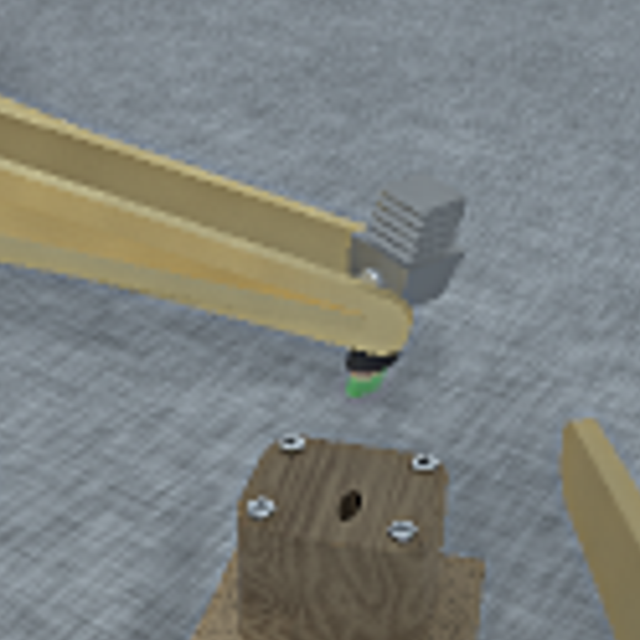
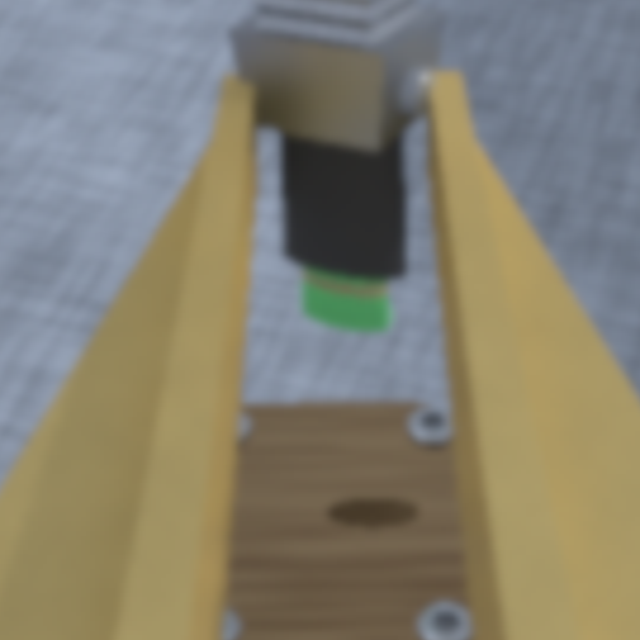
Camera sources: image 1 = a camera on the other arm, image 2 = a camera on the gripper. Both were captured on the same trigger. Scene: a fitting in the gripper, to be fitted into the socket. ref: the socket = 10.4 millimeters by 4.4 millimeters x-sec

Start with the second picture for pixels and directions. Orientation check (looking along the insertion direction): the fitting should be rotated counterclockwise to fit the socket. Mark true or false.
True
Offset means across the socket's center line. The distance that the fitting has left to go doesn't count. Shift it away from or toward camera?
Toward
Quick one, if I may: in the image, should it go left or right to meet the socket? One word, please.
right
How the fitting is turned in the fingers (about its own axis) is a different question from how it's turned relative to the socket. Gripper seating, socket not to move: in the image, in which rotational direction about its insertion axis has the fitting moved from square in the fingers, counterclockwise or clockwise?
Clockwise
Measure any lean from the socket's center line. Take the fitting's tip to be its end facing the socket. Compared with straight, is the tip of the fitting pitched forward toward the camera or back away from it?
The tip is pitched forward toward the camera.
